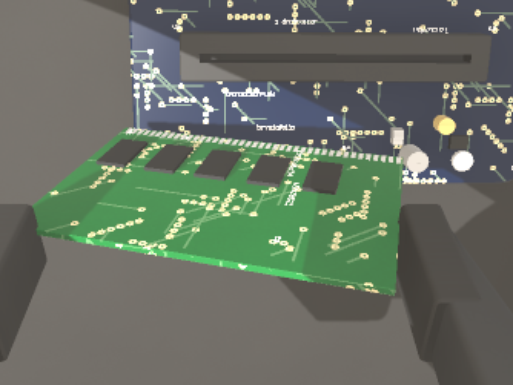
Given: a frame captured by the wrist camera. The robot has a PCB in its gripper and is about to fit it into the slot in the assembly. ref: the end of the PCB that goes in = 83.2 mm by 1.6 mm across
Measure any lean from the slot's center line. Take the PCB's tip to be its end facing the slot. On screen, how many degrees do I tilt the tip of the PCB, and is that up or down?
9°, down

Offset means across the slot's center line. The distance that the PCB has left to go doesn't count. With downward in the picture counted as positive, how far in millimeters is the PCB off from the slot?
+22.9 mm

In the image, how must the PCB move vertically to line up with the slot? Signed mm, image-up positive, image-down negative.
+22.9 mm

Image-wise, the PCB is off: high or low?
Low

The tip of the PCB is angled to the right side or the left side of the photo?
It is angled to the right side.

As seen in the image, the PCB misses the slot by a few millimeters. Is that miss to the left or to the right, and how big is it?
To the left, 25.5 mm

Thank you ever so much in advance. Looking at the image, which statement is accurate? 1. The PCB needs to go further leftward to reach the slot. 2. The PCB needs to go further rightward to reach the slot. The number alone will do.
2
